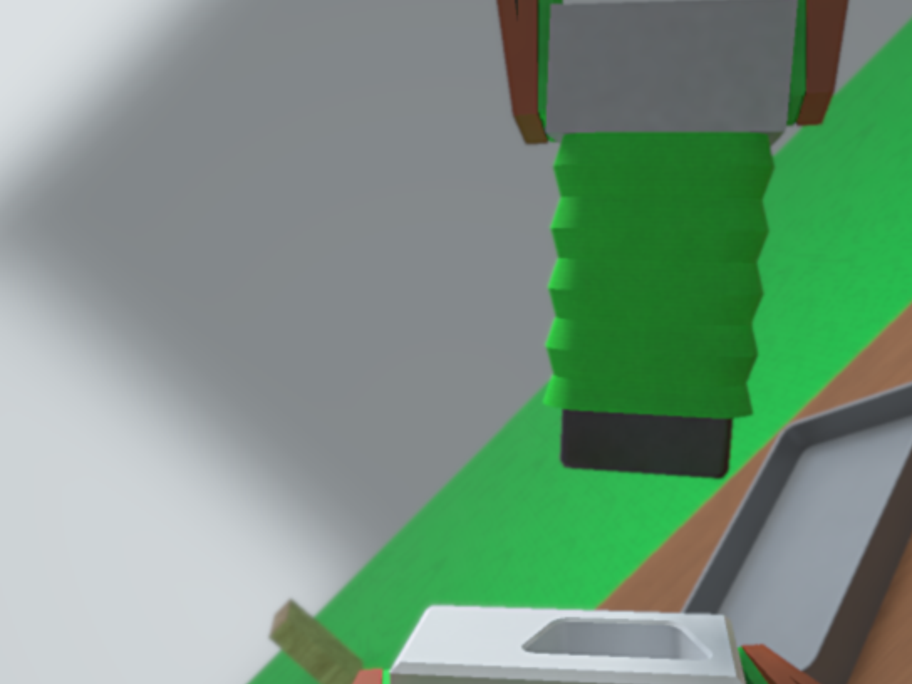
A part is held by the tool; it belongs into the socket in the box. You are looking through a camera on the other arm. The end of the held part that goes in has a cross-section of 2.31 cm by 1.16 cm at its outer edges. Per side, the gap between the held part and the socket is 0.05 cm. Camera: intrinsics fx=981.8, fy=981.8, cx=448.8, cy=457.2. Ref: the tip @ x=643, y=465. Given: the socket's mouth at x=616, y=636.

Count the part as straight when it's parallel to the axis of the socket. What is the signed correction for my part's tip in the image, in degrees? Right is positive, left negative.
3.4°
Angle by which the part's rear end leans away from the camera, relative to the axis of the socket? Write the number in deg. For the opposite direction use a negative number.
0.0
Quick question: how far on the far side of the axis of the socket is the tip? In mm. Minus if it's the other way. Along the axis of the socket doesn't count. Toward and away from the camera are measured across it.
11.4
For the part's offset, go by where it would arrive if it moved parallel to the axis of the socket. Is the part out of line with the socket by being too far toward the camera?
No
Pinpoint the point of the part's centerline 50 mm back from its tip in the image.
x=667, y=94
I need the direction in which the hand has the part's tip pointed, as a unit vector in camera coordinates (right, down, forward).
[-0.02, 0.98, 0.22]
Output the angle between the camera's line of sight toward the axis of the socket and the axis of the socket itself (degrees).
67.7°
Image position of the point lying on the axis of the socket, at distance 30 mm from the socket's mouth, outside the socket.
x=615, y=420
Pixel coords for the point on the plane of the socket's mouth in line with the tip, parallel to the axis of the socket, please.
x=643, y=607
